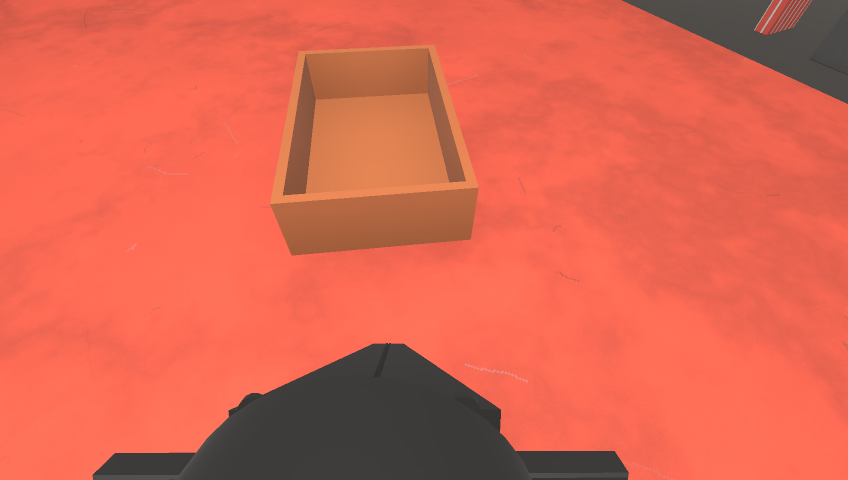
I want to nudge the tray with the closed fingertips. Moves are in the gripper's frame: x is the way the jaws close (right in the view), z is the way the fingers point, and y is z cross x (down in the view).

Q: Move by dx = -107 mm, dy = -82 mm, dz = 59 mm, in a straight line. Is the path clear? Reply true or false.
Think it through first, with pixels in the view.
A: Path of the gripper's tip: (388, 359) to (137, 107)
Height above the table: 11 mm to 39 mm
Nothing is in the way.
Answer: true
